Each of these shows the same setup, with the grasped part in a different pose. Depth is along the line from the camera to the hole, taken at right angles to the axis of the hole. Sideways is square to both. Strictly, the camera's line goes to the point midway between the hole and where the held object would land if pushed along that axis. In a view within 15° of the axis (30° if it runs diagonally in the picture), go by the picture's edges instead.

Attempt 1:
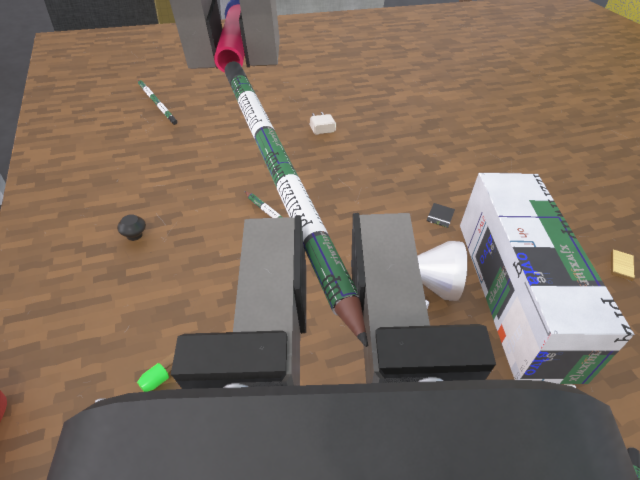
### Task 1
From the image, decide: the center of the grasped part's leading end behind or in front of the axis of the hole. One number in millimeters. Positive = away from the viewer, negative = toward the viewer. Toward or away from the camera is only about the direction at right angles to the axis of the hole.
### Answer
-1.7

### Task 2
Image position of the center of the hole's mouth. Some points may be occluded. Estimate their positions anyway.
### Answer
(228, 60)

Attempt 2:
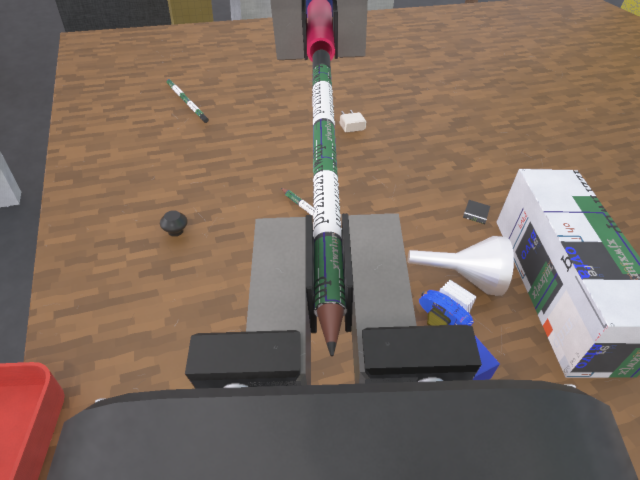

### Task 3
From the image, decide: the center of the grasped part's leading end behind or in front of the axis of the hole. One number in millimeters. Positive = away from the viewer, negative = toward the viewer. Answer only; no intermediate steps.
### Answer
-1.9

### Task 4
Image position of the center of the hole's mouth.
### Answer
(320, 51)
